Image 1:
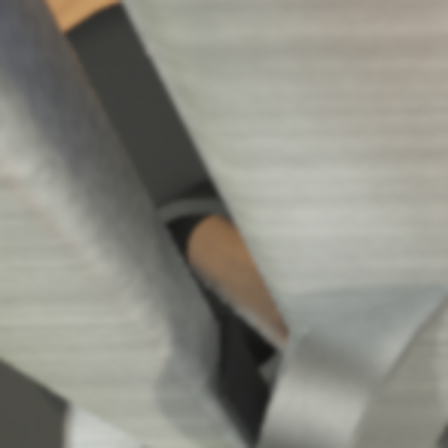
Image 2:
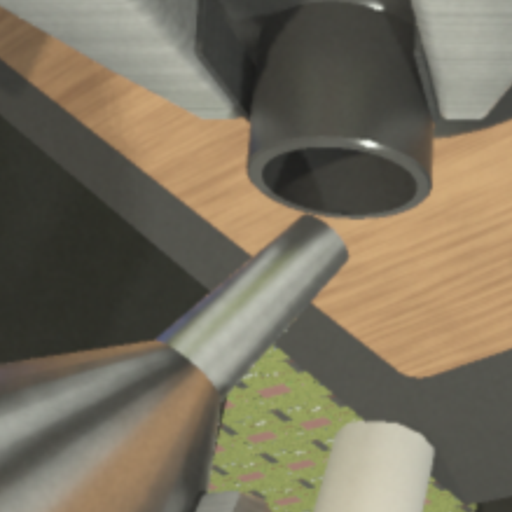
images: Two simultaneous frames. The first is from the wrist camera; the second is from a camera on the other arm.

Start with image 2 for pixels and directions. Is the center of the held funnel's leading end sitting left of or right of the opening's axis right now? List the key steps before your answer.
Tip at (323, 239), opening at (340, 183)
Gap along the axis ≈ 5.7 mm
Pushed straight in, it lands at (326, 202)
Its miss has a component of 13.4 px left
Scale that way ≈ 7.35 px/mm
Offset = 13.4 / 7.35 = 1.8 mm
Answer: left

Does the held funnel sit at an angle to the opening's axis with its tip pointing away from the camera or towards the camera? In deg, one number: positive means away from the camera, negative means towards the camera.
11

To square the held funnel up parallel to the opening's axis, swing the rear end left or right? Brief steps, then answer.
Tip at (323, 239)
30 mm back along its center line: (168, 390)
If it were straight, that would be at (309, 450)
The difference has a component of 143.3 px left
At about 8.11 px/mm, that's 143.3 / 8.11 = 17.7 mm
Its rear end leans asin(17.7 / 30) = 36° that way, so its tip points right
Answer: right

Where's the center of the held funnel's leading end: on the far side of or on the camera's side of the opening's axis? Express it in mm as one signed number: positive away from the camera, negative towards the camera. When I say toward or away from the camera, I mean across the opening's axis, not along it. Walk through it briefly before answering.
Image 2: tip at (323, 239), opening at (340, 183)
Image 1: tip at (221, 251), opening at (212, 298)
Let g be the gap along the axis, d the offset away from image 2's camera, and s the offset to the right in image 2
s ≈ -1.8 mm
In image 2 it looks 8.0 mm out along the axis: 0.9 g + 0.43 d = 8.0
In image 1 it looks -4.9 mm out along the axis: 0.21 g - 0.72 d + 0.66 s = -4.9
Solving: g = 5.6 mm, d = 6.8 mm
Answer: 6.8
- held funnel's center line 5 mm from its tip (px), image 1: (240, 265)
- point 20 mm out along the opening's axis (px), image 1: (185, 322)
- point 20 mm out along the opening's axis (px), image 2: (332, 323)
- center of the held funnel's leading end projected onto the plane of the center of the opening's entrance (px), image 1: (228, 246)

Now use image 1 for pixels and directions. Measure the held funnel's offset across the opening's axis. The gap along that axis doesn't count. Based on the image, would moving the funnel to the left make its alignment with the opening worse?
No

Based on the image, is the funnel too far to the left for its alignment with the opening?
No
